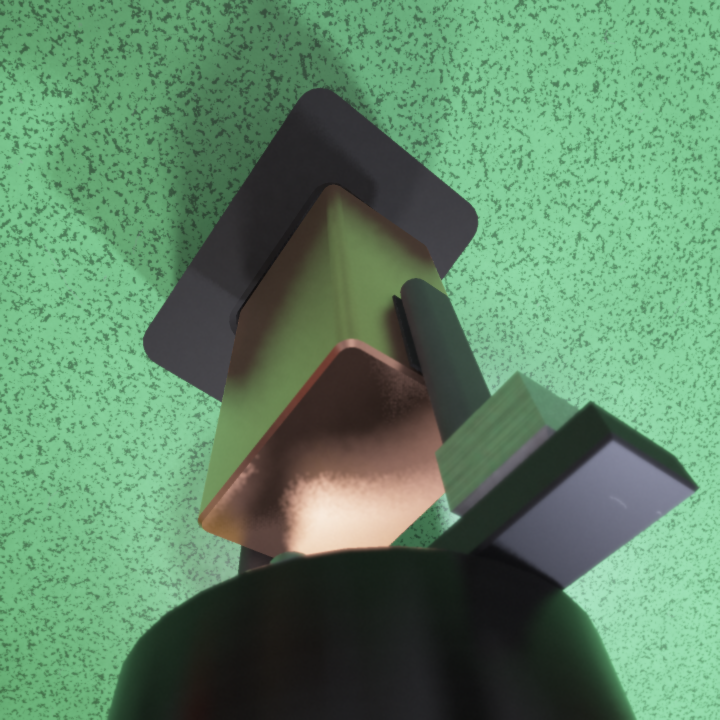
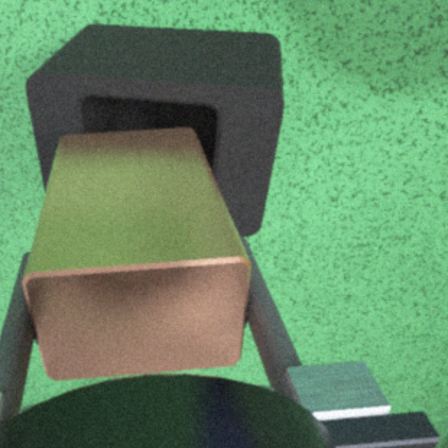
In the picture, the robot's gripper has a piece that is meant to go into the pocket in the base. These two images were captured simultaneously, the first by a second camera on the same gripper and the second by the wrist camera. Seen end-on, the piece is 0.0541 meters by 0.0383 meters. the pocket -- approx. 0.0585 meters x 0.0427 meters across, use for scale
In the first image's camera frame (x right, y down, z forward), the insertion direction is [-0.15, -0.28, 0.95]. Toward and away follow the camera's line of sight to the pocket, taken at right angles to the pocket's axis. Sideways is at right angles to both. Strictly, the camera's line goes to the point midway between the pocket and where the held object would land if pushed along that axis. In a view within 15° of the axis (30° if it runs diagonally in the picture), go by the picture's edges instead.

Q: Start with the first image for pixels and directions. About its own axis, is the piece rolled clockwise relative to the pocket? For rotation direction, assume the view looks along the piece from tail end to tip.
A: No
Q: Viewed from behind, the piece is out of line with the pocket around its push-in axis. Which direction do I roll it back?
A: Clockwise
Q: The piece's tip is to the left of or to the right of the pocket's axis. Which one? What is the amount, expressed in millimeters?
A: Left, 0.4 mm
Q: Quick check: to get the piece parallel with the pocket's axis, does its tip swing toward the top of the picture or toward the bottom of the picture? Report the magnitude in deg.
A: Down, 17 degrees
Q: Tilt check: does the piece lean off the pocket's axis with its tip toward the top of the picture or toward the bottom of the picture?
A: Up
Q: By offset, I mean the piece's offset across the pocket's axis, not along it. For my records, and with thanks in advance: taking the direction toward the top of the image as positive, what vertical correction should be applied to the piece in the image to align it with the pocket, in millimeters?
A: -5.1 mm
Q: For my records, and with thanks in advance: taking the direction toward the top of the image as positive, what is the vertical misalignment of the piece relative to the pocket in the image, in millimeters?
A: +5.1 mm
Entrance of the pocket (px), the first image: [328, 291]
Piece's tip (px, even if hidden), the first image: [332, 283]
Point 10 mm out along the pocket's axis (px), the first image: [331, 296]
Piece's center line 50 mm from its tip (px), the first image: [338, 373]
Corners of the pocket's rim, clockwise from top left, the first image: [327, 181], [426, 257], [329, 390], [228, 325]
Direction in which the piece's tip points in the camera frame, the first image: [-0.07, -0.55, 0.83]
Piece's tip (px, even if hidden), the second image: [129, 174]
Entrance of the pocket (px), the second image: [147, 149]
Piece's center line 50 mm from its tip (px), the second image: [135, 243]
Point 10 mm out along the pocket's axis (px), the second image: [142, 160]
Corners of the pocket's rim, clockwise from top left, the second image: [77, 97], [218, 108], [210, 196], [87, 183]
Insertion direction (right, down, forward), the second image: [0.20, -0.63, 0.75]
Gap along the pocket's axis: 16.2 mm
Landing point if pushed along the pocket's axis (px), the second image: [138, 155]
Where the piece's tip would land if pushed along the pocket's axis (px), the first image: [327, 276]
